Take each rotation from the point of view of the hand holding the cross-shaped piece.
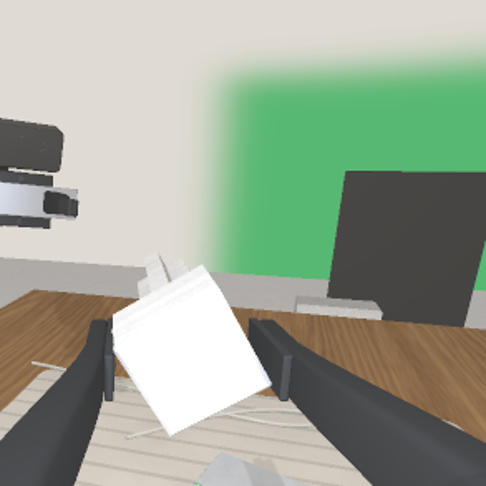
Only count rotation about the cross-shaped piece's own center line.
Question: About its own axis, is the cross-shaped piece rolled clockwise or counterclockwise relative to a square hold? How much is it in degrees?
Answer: 31° counterclockwise
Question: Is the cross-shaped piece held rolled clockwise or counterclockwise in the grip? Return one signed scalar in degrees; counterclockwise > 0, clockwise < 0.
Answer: 31
